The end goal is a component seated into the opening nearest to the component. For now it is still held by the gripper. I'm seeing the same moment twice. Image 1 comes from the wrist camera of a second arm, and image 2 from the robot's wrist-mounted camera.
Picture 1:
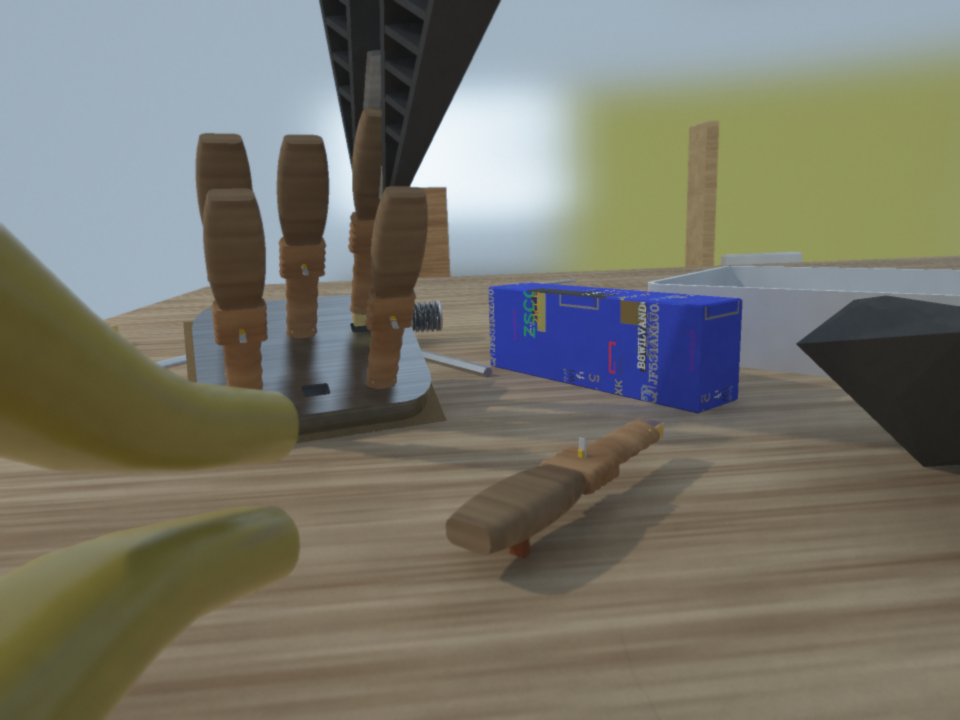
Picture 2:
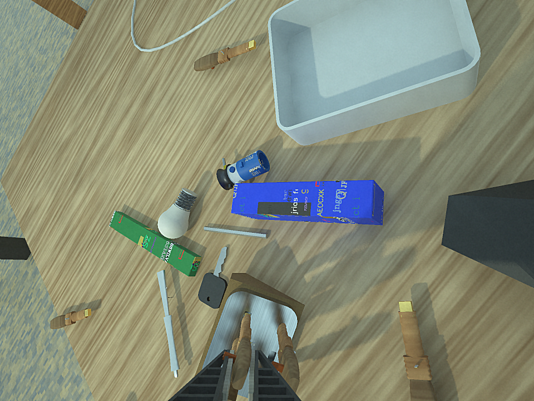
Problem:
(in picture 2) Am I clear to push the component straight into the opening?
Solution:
Yes. It's lined up and straight, so push it straight in.
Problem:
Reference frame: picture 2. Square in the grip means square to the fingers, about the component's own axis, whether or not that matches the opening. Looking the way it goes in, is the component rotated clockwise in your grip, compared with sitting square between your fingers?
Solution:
Yes
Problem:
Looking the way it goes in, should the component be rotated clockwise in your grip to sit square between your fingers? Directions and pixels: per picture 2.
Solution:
No
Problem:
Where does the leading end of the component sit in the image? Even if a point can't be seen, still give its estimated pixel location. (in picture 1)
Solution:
(363, 321)
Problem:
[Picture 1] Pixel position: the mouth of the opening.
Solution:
(362, 326)
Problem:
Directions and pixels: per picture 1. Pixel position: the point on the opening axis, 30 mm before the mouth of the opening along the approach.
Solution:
(369, 255)
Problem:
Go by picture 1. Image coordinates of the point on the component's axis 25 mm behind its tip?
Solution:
(369, 262)
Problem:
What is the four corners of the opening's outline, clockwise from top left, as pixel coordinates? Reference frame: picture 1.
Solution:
(349, 323), (372, 321), (375, 330), (352, 332)
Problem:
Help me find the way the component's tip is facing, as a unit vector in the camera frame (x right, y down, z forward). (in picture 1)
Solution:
[-0.19, 0.71, 0.67]
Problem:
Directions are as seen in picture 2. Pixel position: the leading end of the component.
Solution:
(246, 318)
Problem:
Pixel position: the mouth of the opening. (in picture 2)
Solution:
(246, 317)
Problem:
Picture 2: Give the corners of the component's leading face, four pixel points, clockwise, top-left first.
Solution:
(245, 312), (250, 314), (247, 324), (241, 322)
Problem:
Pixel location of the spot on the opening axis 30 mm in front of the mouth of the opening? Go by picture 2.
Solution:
(244, 335)
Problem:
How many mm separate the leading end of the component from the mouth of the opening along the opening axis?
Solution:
2.2 mm
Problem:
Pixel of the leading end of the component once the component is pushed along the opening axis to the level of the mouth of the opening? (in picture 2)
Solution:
(246, 317)
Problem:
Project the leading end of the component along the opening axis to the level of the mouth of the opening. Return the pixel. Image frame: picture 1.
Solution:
(363, 326)
